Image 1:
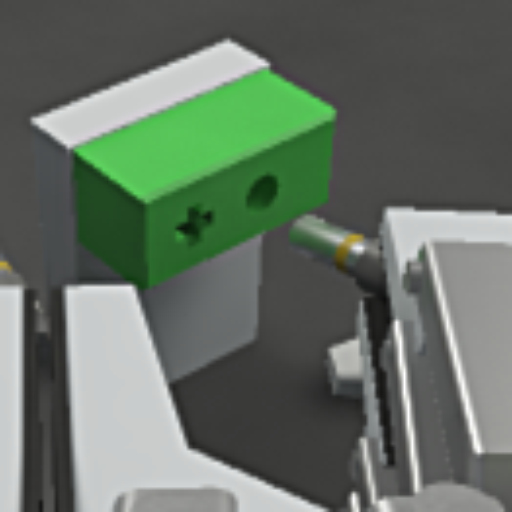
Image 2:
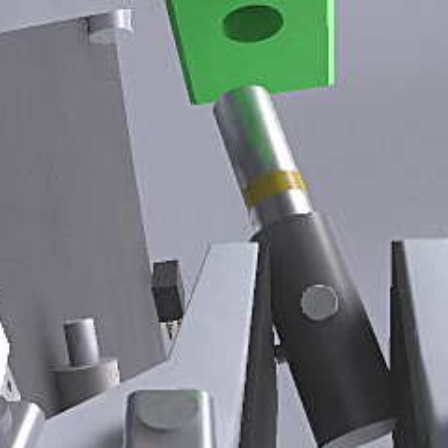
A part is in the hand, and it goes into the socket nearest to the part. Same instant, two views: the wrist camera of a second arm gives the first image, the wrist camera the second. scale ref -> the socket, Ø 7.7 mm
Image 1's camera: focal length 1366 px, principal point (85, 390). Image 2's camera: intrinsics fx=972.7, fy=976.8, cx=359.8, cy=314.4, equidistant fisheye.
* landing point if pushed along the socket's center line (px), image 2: (230, 27)
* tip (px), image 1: (302, 233)
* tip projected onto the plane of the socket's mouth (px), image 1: (261, 206)

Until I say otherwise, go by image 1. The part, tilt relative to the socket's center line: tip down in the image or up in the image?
down
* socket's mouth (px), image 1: (262, 194)

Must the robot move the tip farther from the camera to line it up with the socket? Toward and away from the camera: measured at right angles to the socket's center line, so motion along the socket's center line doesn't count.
no
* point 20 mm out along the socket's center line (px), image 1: (339, 245)
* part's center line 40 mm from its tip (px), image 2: (359, 424)
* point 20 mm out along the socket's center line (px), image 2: (272, 167)
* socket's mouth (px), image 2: (252, 24)

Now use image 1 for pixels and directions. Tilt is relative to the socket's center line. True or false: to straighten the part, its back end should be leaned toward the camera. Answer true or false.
false

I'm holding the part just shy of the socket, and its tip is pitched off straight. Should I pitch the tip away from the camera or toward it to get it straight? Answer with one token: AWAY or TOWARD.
TOWARD
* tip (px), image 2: (240, 101)

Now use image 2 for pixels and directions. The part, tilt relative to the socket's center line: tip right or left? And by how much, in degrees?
left, 10.7°

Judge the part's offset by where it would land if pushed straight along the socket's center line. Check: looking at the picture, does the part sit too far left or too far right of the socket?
Too far left
